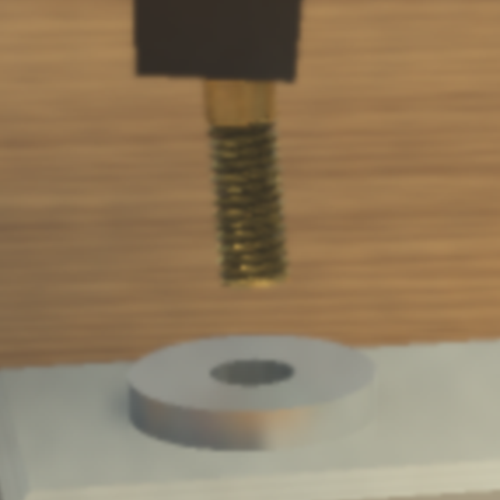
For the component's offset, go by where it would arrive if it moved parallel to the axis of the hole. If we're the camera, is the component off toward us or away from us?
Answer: away from us

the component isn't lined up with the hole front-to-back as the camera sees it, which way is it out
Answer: back, away from the camera

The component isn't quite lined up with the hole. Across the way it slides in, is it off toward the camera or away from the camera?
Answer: away

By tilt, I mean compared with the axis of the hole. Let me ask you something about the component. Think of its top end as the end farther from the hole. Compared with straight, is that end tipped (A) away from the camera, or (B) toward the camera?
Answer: A

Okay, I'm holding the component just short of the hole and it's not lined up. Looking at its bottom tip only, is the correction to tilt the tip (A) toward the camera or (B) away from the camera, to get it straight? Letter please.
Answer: B

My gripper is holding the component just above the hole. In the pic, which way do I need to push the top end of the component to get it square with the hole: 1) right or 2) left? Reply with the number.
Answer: 1

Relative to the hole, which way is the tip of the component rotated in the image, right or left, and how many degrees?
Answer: Right, 3 degrees
